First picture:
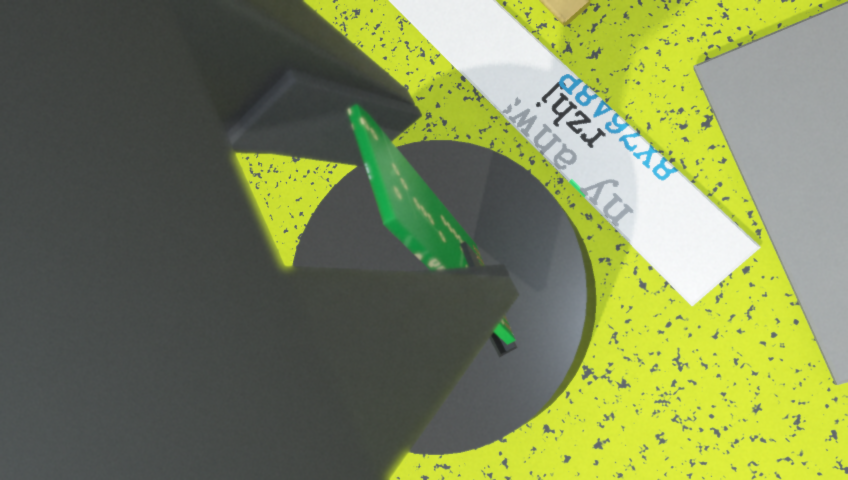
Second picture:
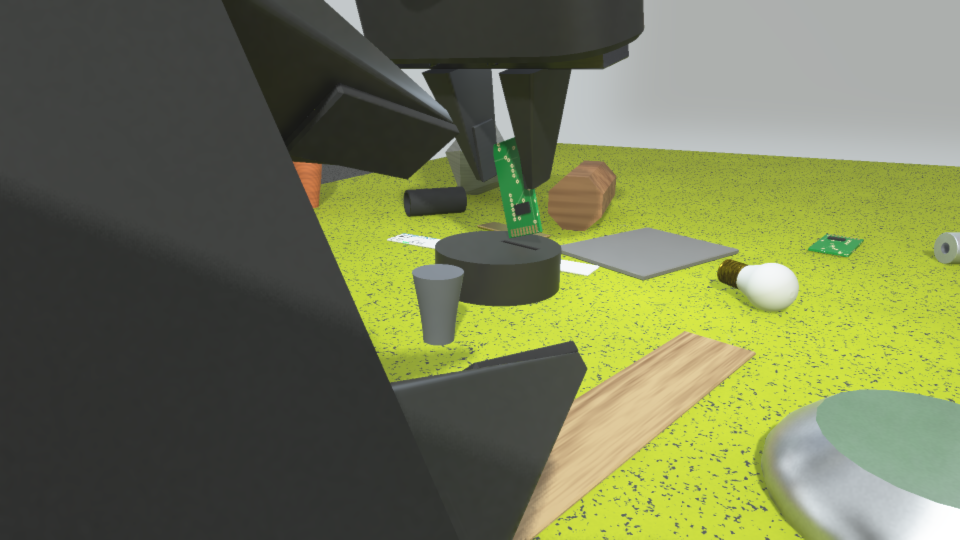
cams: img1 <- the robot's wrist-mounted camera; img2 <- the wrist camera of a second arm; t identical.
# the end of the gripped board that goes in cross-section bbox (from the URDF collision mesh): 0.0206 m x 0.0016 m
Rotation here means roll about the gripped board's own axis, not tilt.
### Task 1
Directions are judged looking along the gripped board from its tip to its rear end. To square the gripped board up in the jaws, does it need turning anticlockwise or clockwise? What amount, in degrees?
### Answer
3° clockwise

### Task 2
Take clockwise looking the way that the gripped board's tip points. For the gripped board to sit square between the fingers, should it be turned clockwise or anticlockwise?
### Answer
Anticlockwise
